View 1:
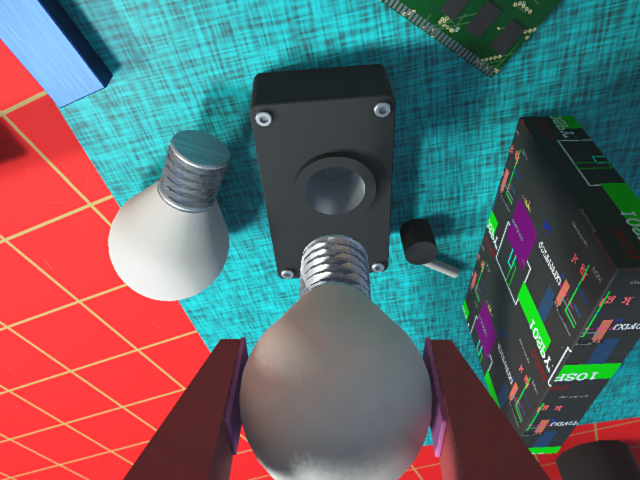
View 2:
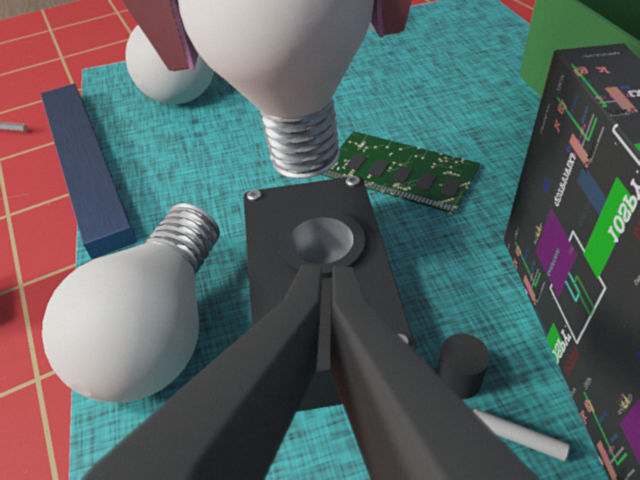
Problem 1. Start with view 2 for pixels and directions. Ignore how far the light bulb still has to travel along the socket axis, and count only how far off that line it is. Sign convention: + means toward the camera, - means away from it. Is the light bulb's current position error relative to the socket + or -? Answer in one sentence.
The error is -.
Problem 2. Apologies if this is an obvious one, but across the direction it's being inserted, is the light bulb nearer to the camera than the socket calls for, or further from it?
further
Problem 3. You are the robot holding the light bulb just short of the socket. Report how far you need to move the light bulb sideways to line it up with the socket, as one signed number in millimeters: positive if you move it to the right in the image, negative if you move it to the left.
+2.9 mm
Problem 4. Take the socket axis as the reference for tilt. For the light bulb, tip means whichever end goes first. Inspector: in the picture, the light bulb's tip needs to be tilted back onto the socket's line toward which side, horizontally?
Left
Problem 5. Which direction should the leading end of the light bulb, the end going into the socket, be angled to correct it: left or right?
left
